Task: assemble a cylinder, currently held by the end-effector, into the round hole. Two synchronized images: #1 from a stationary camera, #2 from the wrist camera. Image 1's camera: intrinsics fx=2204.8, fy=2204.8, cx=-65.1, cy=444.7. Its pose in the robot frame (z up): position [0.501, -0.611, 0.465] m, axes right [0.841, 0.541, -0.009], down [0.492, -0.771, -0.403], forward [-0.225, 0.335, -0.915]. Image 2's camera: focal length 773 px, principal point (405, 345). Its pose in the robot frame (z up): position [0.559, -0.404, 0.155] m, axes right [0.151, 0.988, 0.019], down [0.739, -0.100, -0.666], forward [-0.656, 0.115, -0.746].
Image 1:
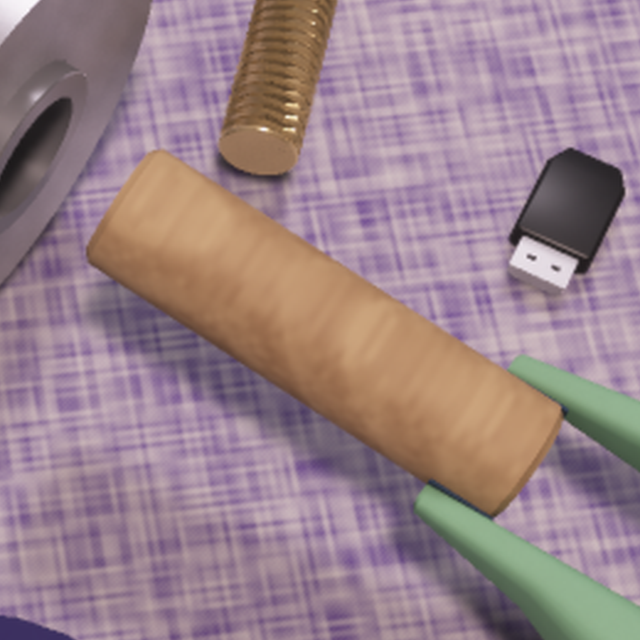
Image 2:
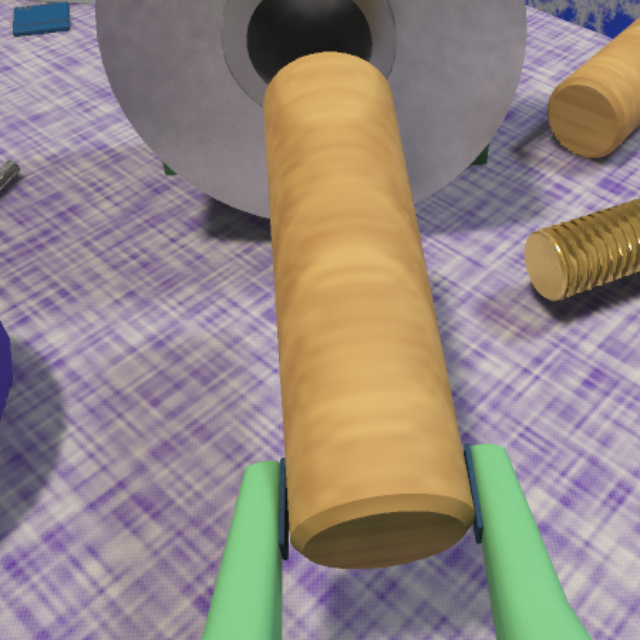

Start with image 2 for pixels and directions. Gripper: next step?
Swing the cylinder's tail end 4 degrees to the left and 9 degrees toward the viewer, pivoting on its leading end. Move the cylinder 3.8 mm to the left and 3.1 mm toward the viewer. Then slide it straight in.
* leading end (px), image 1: (118, 201)
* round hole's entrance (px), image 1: (32, 158)
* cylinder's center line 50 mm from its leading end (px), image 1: (319, 332)
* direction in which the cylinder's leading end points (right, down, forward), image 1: [-0.83, -0.55, 0.09]
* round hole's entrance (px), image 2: (310, 45)
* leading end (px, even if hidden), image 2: (328, 102)
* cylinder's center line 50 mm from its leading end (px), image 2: (351, 279)
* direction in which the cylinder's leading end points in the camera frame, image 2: [-0.14, -0.83, 0.54]
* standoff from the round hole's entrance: 19.6 mm
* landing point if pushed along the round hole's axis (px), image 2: (326, 58)
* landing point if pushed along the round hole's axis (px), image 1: (42, 153)
